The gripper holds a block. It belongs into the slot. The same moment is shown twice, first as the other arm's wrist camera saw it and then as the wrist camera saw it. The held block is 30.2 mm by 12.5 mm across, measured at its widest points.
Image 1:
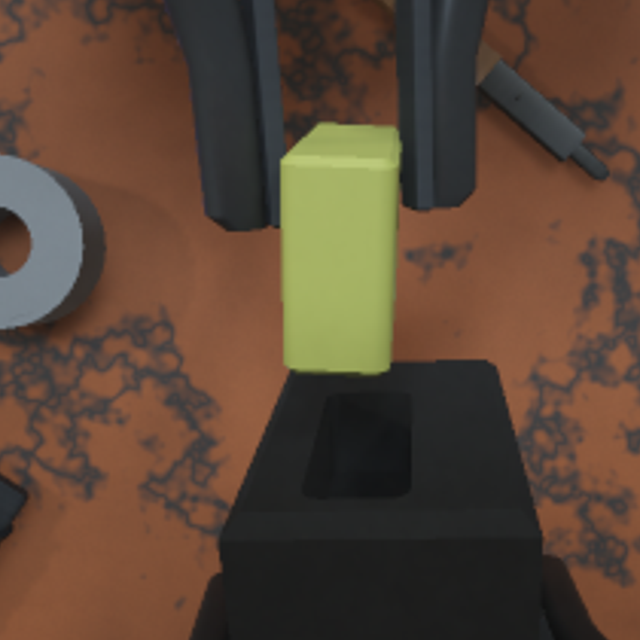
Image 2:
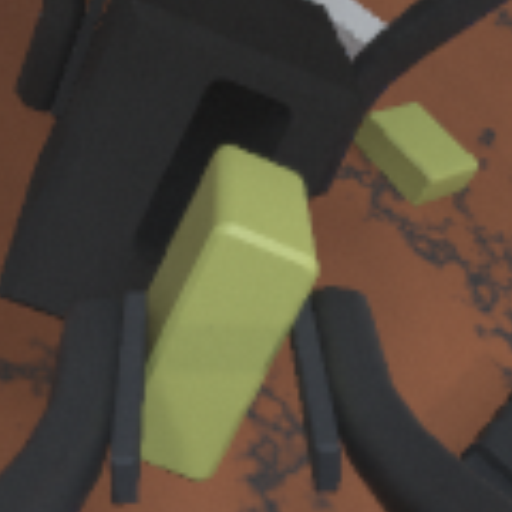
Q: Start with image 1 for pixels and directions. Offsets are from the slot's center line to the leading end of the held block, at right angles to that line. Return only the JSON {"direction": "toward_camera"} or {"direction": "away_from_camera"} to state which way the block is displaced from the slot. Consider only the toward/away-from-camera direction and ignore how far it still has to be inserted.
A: {"direction": "away_from_camera"}
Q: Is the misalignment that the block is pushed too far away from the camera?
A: Yes
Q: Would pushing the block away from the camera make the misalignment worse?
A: Yes
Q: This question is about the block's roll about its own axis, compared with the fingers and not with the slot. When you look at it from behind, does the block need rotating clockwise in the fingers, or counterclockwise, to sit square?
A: counterclockwise
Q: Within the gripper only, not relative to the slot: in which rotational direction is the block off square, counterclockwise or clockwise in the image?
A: Clockwise
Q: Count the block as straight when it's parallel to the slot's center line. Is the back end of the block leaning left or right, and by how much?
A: Right, 3.7°
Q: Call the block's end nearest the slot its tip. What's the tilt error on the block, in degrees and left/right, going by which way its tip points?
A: 3.7° left
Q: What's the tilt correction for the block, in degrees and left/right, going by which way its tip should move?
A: 3.7° right
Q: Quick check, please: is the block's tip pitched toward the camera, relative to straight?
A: No
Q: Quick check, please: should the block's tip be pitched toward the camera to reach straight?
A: Yes
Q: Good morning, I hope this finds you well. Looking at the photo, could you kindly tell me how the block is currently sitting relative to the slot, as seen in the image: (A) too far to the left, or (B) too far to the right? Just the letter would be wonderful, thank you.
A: A
